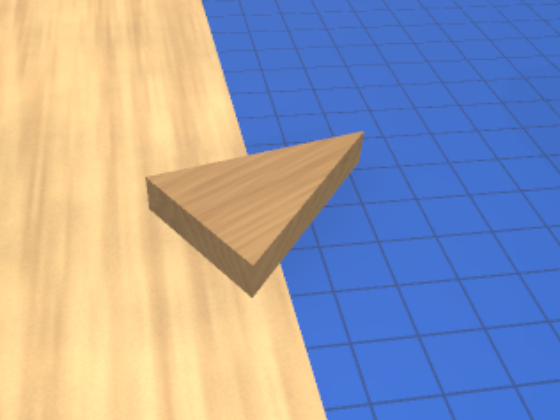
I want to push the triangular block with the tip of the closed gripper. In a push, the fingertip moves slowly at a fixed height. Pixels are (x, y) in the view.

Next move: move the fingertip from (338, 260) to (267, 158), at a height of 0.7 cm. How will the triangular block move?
It slides, and turns counterclockwise by about 40° (seen from above).
